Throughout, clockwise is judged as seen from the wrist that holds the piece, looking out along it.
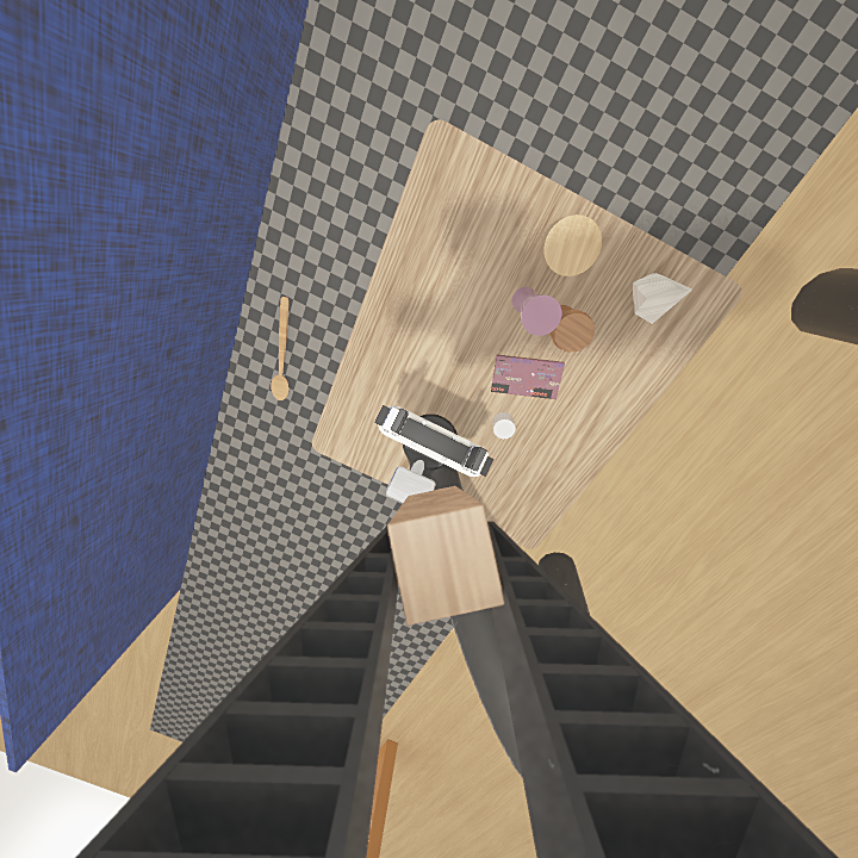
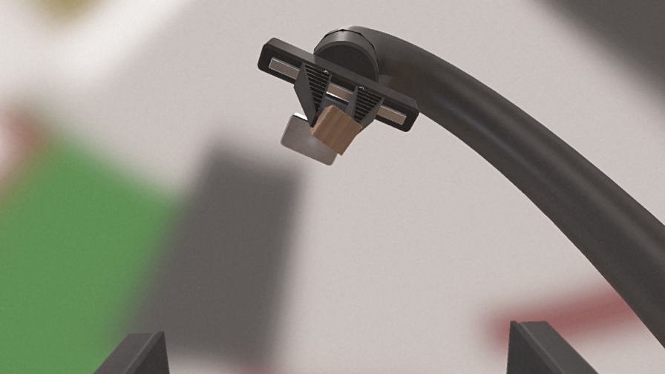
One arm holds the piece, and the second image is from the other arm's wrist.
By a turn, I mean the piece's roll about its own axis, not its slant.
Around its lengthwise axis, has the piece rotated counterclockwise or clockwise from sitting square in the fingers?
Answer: Counterclockwise
